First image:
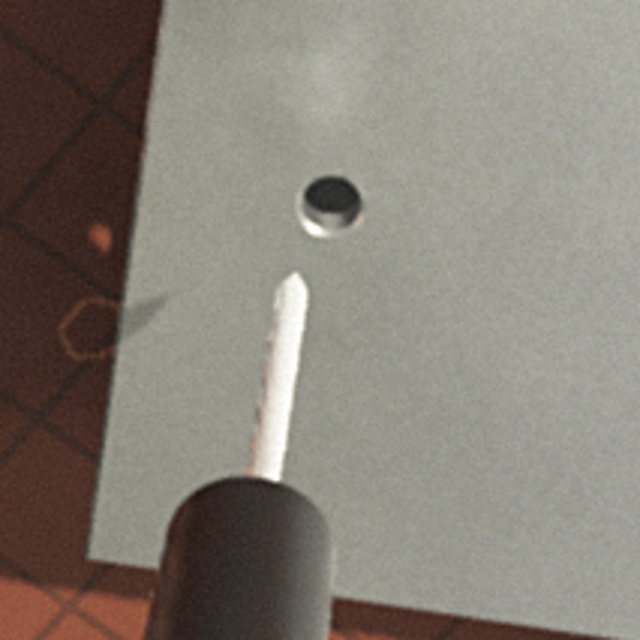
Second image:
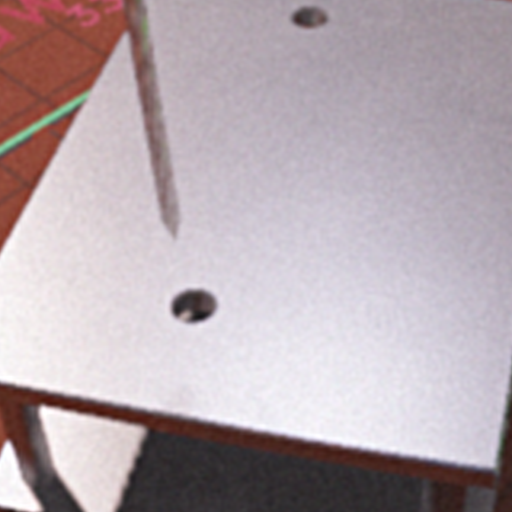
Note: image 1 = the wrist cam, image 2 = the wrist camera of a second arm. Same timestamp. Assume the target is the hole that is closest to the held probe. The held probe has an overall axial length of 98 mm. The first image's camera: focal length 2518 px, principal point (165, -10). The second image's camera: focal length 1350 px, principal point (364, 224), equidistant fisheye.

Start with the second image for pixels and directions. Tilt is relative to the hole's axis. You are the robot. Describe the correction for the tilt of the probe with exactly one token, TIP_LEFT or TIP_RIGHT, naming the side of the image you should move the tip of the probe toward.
TIP_LEFT

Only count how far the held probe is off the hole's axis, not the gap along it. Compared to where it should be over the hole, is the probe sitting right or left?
left

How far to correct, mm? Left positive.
-1 mm

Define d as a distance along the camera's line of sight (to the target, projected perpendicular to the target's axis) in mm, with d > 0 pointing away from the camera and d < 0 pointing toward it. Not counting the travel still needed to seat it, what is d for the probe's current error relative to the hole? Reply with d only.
-2

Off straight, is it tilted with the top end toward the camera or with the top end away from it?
Top toward

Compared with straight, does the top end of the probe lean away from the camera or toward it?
toward

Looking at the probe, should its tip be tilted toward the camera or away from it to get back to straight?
toward
